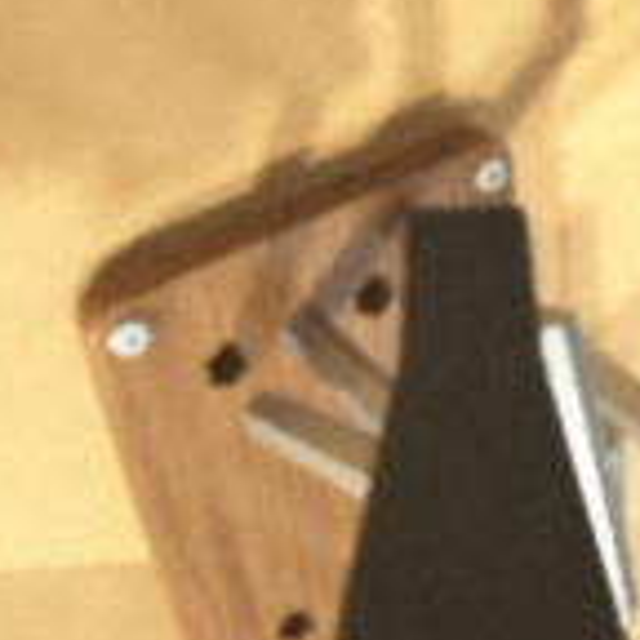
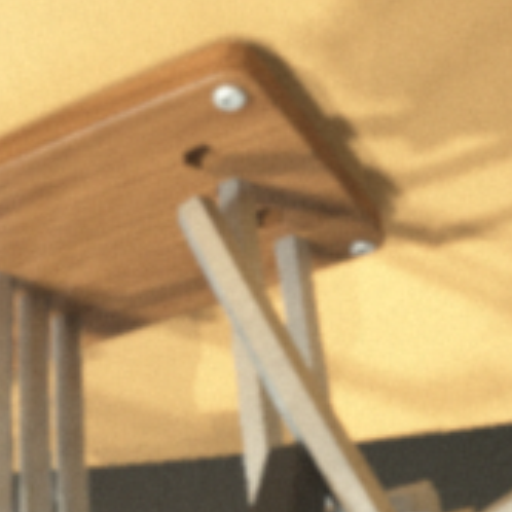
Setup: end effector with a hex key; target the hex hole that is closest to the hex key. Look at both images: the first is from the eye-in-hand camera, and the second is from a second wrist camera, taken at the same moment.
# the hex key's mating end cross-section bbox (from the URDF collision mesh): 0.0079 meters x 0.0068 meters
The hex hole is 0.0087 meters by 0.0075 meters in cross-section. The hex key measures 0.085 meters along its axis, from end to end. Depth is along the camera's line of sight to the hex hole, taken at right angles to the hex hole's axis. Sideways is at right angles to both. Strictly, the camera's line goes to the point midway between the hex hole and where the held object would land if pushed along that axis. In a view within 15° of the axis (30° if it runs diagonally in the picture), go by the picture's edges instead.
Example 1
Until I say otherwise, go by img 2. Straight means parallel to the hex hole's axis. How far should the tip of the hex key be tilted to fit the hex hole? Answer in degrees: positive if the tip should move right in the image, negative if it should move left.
+18.8°

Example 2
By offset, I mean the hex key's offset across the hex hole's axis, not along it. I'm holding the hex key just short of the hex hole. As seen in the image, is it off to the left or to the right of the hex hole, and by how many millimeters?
To the left, 2 mm

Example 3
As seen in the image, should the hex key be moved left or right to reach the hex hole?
Right

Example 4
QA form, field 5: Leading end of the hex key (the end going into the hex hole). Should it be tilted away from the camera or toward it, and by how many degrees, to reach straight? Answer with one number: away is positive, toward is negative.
-8.6°

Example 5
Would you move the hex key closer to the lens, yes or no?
Yes

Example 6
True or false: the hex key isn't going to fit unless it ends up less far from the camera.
True

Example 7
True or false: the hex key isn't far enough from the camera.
False
